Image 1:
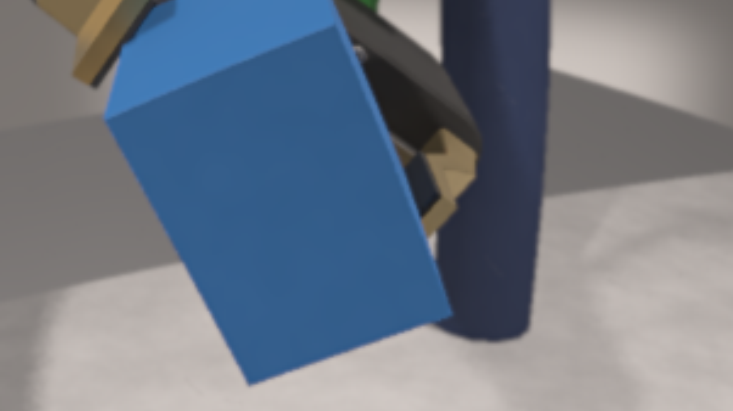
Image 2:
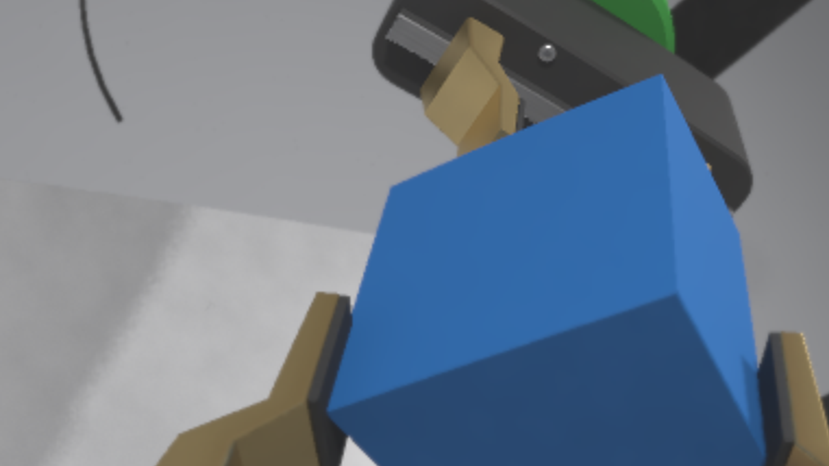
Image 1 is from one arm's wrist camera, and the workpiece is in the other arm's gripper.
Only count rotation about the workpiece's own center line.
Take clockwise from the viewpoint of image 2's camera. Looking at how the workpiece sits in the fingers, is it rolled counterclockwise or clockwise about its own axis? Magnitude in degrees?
counterclockwise, 30.6°
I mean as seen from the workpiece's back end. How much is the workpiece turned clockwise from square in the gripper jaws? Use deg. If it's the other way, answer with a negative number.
-30.6
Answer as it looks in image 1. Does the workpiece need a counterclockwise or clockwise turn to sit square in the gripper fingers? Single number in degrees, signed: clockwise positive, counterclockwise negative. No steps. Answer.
-30.6
